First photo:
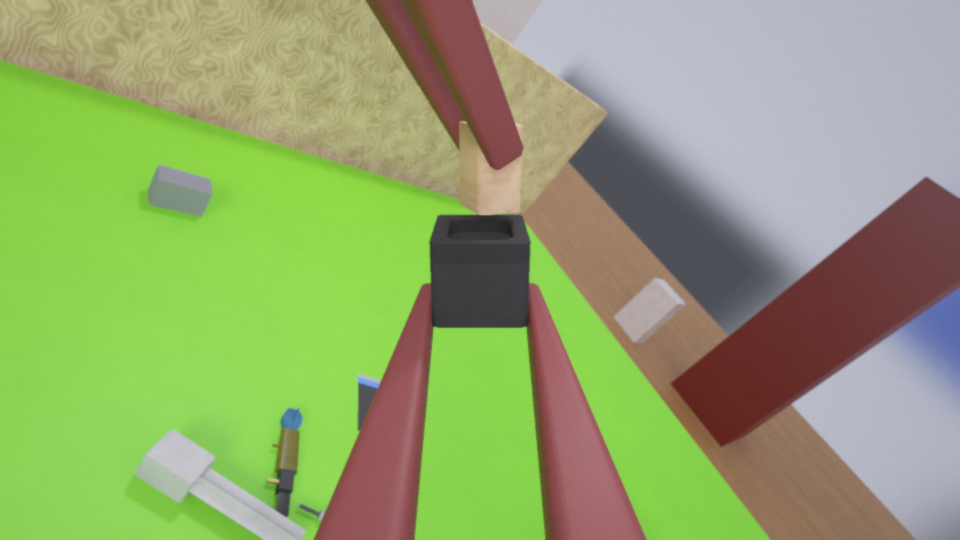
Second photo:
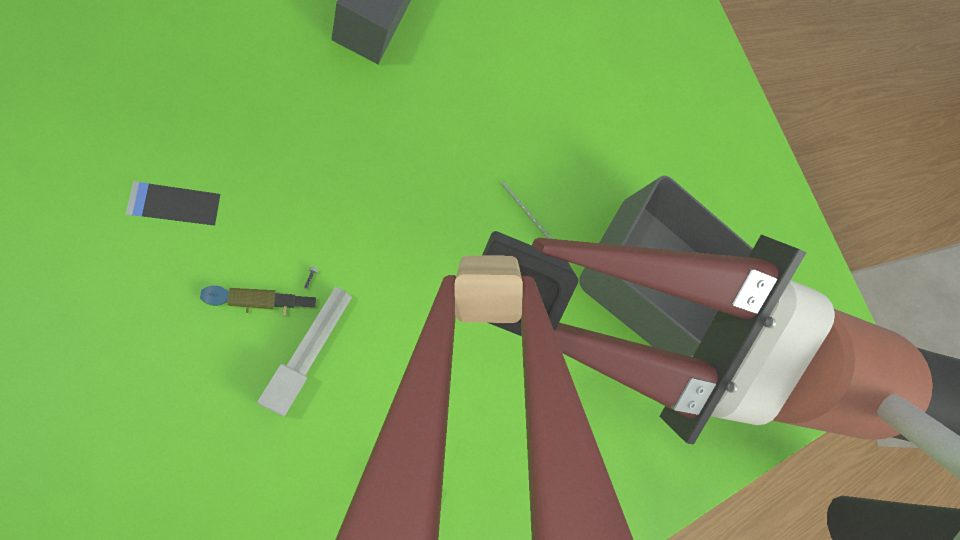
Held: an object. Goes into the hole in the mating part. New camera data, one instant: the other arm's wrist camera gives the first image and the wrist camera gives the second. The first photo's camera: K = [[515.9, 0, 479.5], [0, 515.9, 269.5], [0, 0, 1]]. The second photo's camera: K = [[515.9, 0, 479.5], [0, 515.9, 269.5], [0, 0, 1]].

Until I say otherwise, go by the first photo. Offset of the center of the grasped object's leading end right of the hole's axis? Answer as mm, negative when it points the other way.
3
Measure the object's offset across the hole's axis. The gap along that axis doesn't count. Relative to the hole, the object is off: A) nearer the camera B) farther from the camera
B
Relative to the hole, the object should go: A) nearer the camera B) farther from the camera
A
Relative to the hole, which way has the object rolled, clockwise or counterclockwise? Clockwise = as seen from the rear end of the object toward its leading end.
counterclockwise
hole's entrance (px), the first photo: [480, 227]
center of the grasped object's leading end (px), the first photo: [489, 206]
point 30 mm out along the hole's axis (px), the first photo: [480, 118]
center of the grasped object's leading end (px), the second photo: [488, 276]
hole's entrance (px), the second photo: [520, 295]
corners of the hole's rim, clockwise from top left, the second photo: [499, 258], [564, 284], [541, 332], [478, 307]
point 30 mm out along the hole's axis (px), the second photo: [526, 327]
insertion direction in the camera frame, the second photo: [0.02, -0.25, 0.97]
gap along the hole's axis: 3 mm
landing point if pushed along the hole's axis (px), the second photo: [488, 274]
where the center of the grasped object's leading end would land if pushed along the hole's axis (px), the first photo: [488, 216]
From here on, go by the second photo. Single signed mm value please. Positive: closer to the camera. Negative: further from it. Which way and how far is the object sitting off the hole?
8
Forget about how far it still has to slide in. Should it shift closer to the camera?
No
